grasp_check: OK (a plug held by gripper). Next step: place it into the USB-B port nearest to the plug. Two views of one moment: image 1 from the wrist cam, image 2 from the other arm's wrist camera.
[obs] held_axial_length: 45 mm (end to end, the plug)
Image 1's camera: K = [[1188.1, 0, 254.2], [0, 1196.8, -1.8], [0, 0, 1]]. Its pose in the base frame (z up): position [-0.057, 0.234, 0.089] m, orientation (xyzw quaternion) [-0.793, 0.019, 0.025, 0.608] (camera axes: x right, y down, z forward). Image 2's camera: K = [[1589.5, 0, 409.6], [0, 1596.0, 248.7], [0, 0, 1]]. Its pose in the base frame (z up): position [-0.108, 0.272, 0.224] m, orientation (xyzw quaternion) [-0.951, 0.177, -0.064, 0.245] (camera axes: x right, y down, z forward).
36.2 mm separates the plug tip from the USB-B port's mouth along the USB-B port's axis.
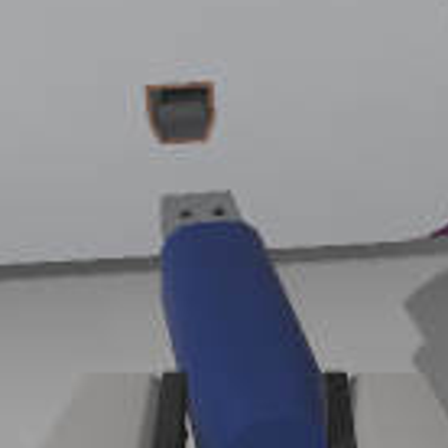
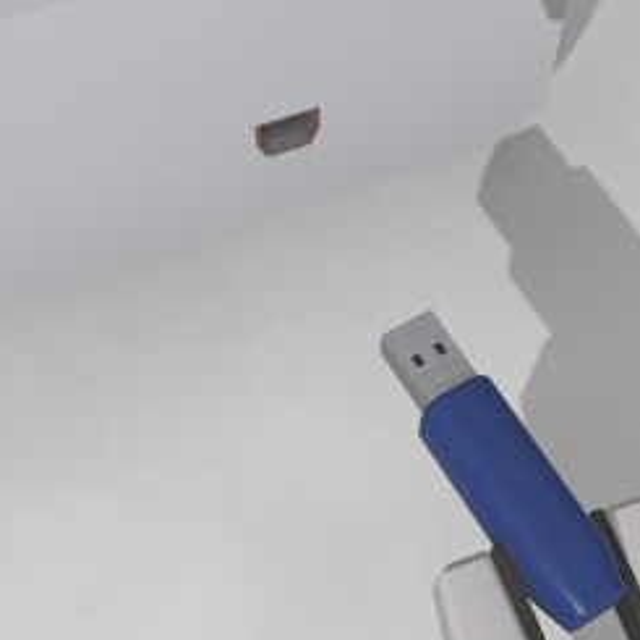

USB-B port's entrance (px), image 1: [181, 113]
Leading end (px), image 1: [195, 222]
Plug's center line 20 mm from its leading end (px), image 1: [224, 309]
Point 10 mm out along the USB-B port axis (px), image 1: [176, 139]
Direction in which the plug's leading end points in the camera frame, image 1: [-0.19, -0.25, 0.95]
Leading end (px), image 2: [403, 334]
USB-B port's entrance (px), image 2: [288, 133]
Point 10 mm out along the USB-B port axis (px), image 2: [311, 188]
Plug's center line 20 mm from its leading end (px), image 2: [485, 451]
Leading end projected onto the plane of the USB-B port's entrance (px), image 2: [312, 124]
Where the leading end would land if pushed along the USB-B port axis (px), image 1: [207, 109]

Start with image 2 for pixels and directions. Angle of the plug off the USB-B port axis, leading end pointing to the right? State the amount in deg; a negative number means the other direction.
-10.7

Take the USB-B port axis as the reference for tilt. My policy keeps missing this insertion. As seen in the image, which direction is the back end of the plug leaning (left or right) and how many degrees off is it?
Right, 10.7 degrees

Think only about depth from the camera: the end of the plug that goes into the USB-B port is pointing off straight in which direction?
Toward the camera

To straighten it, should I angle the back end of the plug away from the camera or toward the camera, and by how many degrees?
Toward the camera, 2.3 degrees

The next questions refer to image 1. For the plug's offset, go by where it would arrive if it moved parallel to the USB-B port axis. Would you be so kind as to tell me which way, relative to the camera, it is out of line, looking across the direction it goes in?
Toward the camera

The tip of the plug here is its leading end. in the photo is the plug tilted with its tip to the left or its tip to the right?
left
